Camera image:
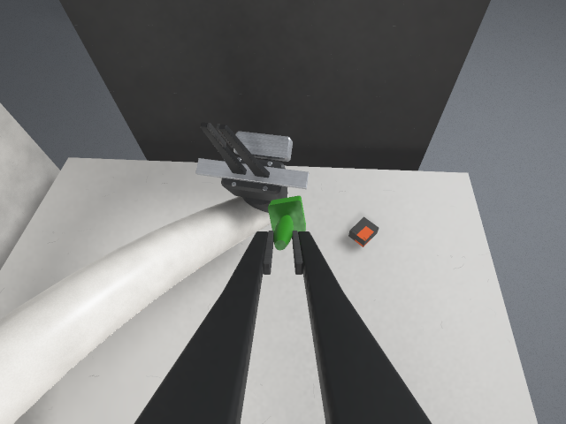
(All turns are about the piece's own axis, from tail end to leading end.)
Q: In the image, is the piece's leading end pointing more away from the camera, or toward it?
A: away

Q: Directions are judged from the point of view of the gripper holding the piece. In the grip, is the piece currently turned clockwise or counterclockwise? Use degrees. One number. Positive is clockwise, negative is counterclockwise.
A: -10

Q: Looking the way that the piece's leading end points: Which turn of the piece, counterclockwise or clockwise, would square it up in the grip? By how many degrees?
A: clockwise, 10°

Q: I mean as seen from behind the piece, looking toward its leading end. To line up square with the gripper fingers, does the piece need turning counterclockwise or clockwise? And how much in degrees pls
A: clockwise, 10°

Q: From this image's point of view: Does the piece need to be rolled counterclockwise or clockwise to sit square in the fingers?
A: clockwise
